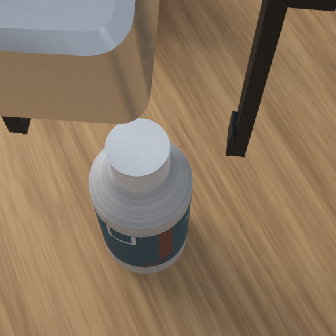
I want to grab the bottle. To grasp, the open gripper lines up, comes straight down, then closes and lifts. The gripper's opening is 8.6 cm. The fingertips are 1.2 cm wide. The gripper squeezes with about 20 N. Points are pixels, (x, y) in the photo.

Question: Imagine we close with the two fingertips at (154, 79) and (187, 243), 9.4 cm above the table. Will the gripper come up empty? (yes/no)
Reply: yes
